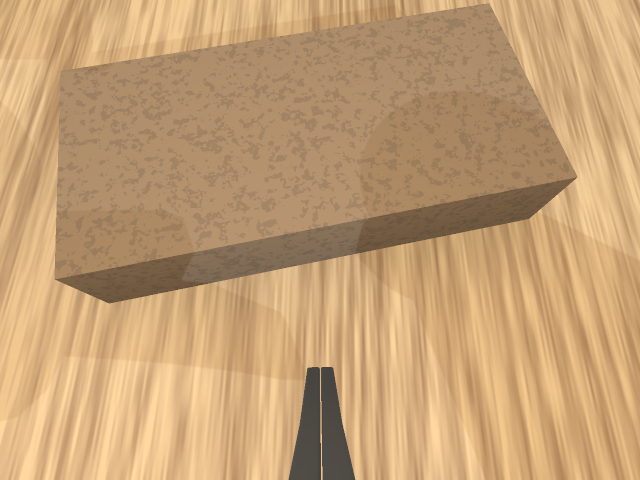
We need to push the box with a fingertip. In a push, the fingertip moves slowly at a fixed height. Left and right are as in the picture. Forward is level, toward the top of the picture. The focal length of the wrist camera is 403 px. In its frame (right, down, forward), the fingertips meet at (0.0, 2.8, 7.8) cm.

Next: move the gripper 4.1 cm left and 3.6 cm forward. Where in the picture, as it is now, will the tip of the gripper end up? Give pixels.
(140, 218)

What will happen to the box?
It slides, and turns clockwise by about 15° (seen from above).
